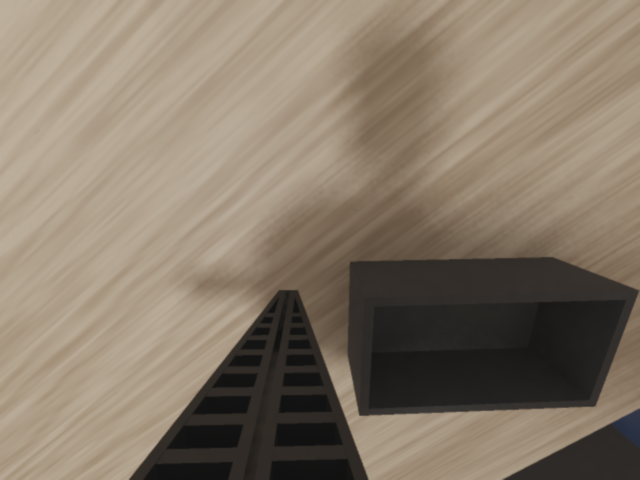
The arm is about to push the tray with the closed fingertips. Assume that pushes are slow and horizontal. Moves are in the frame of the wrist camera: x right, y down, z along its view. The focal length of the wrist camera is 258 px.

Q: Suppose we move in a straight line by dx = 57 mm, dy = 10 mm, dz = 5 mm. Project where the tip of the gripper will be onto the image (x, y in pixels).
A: [405, 318]

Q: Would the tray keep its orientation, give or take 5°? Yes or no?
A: Yes
